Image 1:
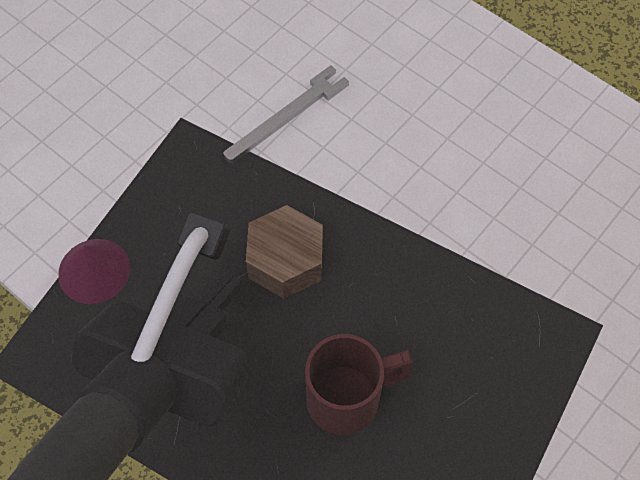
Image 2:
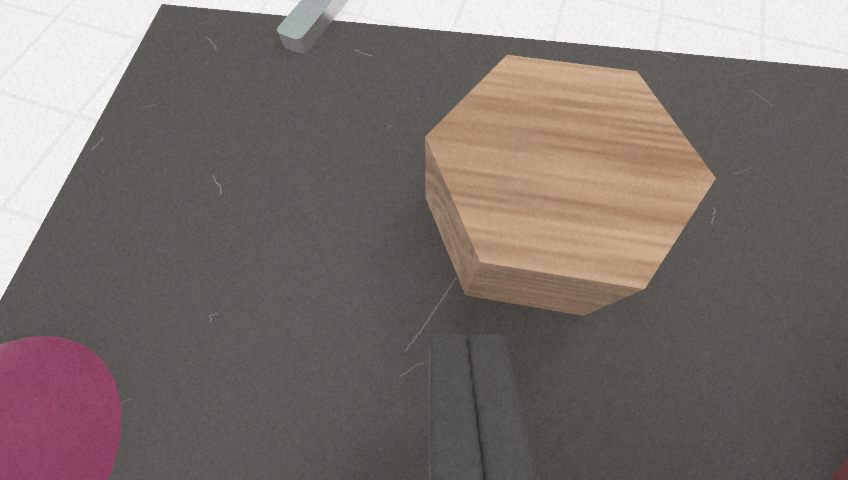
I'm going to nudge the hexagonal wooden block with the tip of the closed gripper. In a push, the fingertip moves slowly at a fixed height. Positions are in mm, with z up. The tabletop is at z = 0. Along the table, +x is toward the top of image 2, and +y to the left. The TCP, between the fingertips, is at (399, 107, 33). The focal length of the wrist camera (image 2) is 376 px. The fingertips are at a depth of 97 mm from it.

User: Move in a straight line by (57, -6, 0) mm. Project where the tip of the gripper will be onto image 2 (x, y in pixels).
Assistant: (475, 160)

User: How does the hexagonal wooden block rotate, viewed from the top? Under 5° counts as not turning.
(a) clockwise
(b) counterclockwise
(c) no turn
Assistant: a

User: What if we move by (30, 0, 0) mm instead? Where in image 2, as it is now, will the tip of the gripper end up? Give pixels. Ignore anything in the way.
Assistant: (461, 243)

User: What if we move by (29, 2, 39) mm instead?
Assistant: (468, 172)

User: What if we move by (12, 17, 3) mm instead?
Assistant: (398, 304)

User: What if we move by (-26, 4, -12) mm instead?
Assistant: (449, 460)
